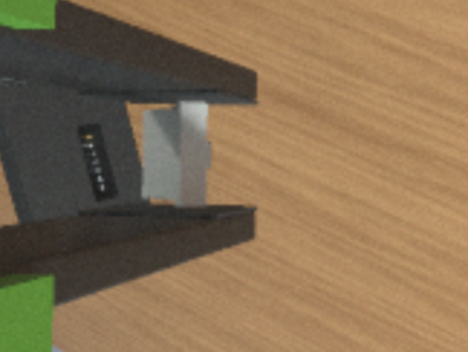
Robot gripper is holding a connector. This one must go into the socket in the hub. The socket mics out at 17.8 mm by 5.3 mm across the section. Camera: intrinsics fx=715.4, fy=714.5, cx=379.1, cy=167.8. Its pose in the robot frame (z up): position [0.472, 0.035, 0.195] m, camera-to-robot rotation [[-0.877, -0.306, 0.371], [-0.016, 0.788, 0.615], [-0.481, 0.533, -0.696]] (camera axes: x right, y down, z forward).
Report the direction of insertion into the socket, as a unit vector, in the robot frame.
[0.85, 0.46, -0.26]

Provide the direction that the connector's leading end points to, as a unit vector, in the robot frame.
[0.86, 0.46, -0.23]

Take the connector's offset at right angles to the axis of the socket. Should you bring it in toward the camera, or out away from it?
In toward the camera

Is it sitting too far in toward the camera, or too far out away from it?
Too far out away from it

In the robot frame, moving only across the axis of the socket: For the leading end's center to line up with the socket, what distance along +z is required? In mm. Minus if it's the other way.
2.5

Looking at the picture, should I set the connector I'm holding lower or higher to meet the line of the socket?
lower

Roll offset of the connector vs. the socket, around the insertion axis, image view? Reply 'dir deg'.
cw 15

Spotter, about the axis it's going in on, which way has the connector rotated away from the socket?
Clockwise

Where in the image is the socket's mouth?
(97,162)

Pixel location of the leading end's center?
(153,153)

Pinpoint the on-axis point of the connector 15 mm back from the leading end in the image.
(186,154)

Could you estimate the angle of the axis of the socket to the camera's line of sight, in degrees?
17°

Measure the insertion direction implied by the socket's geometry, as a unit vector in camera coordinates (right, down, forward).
[-0.62, -0.03, 0.78]

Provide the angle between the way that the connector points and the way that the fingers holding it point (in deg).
49°

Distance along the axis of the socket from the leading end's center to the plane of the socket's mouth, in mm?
30.0 mm

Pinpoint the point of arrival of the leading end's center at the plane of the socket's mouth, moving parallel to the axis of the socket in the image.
(104,151)

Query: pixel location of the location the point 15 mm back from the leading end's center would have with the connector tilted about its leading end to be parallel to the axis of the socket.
(184,155)
